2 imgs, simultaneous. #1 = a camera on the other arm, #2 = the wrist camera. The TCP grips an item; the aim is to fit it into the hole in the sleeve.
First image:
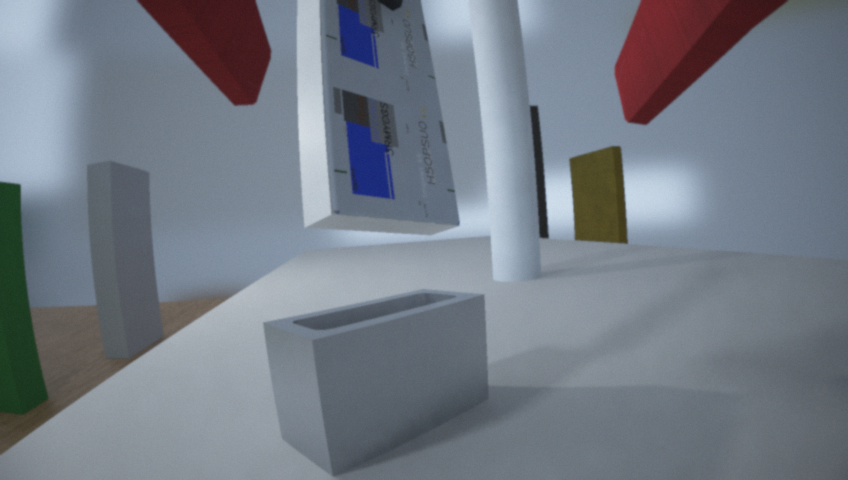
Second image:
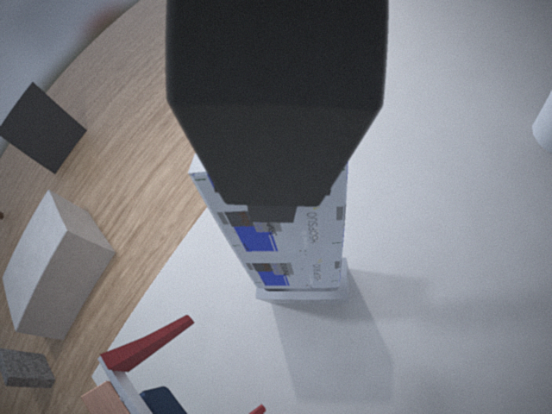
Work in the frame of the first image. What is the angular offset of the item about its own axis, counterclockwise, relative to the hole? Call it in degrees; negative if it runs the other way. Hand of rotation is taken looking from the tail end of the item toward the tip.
2
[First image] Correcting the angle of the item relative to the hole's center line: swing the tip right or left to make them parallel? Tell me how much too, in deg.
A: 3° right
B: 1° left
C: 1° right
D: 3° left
D
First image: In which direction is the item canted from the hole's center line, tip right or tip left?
right
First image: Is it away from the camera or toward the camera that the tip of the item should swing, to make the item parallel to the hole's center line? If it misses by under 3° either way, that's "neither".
away
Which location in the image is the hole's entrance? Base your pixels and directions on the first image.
(380, 308)
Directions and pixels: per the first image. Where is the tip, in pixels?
(390, 226)
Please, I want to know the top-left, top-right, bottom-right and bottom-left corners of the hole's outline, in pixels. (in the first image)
(288, 321), (423, 292), (460, 296), (320, 331)
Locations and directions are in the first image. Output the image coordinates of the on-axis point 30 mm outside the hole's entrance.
(374, 228)
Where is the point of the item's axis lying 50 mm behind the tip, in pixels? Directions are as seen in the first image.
(375, 106)
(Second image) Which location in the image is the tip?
(297, 277)
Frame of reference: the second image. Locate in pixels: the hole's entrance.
(300, 279)
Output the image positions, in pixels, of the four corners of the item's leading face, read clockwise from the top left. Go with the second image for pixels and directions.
(258, 268), (338, 266), (338, 286), (256, 287)
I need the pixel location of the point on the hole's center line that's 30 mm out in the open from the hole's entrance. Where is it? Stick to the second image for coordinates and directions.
(292, 272)
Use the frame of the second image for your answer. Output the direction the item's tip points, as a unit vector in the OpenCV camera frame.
[0.16, 0.59, 0.79]
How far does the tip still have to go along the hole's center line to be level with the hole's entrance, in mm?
30.3 mm
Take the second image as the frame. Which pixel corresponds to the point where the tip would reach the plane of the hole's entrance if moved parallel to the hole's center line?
(305, 283)
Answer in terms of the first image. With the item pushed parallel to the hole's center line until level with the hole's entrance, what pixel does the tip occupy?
(396, 307)
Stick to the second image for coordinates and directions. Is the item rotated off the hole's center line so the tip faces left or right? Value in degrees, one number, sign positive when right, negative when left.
-7
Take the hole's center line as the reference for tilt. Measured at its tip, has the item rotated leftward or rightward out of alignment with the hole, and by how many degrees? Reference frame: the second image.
Leftward, 7°
